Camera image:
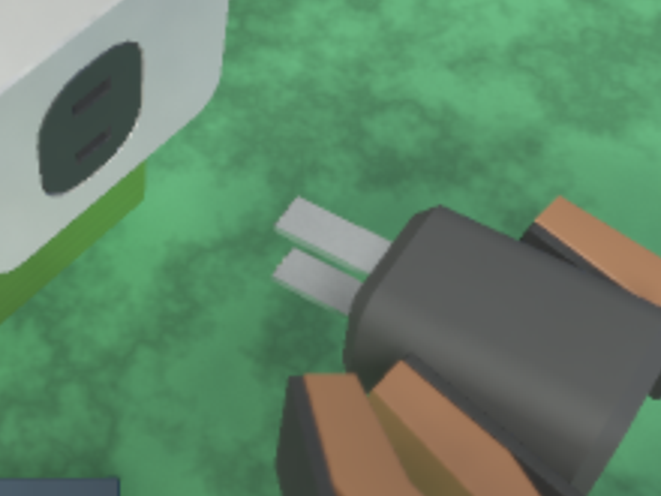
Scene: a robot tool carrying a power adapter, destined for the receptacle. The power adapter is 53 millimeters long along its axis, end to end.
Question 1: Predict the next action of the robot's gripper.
Swing the power adapter's back end 10° down in the image, pivoting on its tip. Move the power adapter 4.0 mm down in the image and 2.3 mm closer to the camera. Then guide it straight in.
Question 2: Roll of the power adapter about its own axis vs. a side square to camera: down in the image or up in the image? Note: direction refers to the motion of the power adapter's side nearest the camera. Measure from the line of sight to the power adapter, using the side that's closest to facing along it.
Up
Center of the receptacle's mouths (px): (93, 122)
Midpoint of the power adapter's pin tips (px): (283, 238)
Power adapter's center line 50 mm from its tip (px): (611, 407)
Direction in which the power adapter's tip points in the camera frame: [-0.78, -0.45, 0.44]
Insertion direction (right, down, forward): [-0.69, -0.60, 0.40]
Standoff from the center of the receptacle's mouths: 36.2 mm
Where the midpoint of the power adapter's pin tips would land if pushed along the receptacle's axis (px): (112, 107)
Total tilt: 10°
